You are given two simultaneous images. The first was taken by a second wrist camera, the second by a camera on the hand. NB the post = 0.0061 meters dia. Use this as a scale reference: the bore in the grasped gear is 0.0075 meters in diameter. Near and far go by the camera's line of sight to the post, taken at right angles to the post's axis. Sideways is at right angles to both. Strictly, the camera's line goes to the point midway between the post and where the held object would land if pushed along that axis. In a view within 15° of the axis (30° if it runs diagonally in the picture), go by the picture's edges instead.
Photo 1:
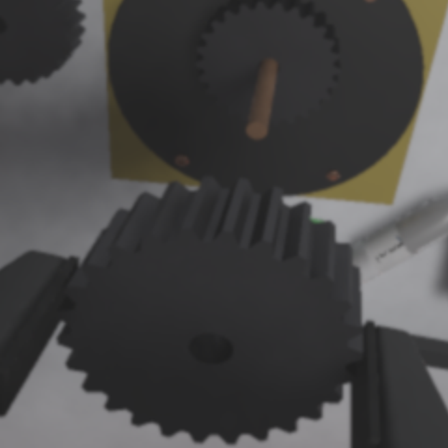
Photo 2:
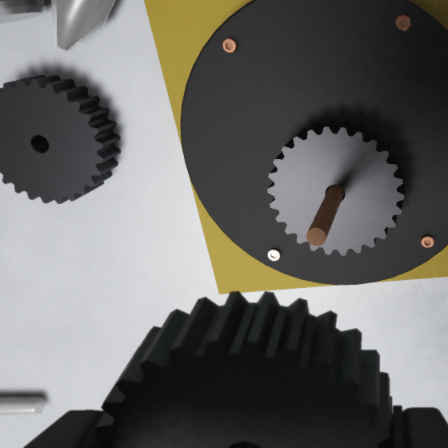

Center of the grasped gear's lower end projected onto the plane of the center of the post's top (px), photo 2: (318, 258)
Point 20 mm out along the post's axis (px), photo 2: (301, 270)
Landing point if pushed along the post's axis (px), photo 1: (261, 111)
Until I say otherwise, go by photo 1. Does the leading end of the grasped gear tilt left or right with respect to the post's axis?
Right
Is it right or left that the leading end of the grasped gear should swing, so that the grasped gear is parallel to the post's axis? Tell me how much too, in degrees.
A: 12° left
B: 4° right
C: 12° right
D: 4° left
D
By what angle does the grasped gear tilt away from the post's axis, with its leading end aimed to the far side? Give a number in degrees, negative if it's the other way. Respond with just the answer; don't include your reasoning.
+5
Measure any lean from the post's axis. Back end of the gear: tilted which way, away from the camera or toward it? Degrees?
Toward the camera, 5°
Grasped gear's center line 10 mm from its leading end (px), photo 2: (250, 443)
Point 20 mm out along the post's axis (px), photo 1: (247, 178)
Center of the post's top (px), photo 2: (316, 237)
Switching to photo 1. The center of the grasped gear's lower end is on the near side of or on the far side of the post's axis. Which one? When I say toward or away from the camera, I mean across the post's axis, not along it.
Near side
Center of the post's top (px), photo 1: (256, 130)
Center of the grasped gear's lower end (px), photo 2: (262, 398)
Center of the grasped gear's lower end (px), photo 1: (227, 287)
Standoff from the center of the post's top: 57.4 mm
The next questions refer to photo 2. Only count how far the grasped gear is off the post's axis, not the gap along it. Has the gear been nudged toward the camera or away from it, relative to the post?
Away from it
